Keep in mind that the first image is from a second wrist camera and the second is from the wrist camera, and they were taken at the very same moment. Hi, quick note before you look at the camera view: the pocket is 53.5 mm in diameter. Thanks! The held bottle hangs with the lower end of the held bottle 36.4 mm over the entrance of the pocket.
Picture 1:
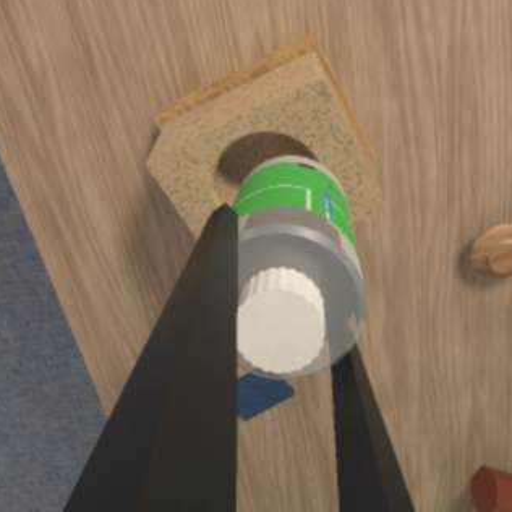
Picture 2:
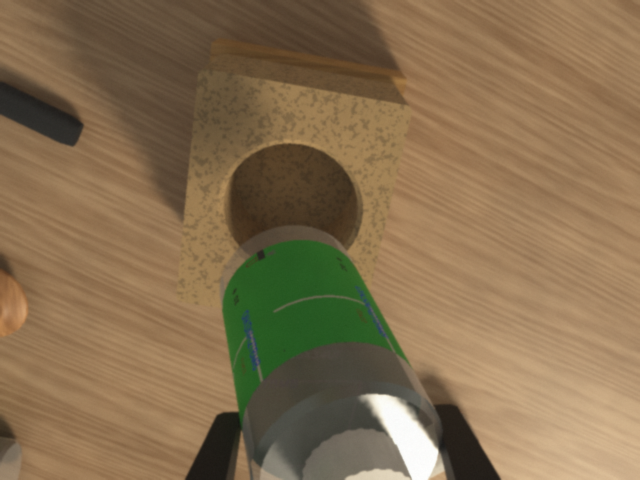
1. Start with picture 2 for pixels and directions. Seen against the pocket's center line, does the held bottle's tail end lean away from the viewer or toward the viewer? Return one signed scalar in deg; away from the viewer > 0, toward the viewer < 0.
3
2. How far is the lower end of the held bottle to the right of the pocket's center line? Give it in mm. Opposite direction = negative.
1.8
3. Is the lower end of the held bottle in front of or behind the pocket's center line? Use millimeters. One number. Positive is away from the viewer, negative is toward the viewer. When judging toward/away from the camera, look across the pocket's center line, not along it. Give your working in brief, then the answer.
Picture 2: leading end at (287, 284), pocket at (290, 210)
Picture 1: leading end at (291, 208), pocket at (266, 183)
Let g be the gap along the axis, d the offset away from picture 2's camera, and s the offset to the right in picture 2
s ≈ 1.8 mm
In picture 2 it looks 25.6 mm out along the axis: 0.35 g + 0.94 d - 0.01 s = 25.6
In picture 1 it looks 10.5 mm out along the axis: 0.5 g - 0.45 d - 0.74 s = 10.5
Solving: g = 36.1 mm, d = 13.8 mm
Answer: 13.8
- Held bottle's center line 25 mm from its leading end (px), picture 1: (289, 229)
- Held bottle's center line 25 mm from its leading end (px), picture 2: (301, 324)
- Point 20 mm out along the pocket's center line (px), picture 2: (288, 229)
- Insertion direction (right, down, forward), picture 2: [0.00, -0.40, 0.92]
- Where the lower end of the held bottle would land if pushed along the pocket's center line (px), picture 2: (291, 242)
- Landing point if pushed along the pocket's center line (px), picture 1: (288, 168)
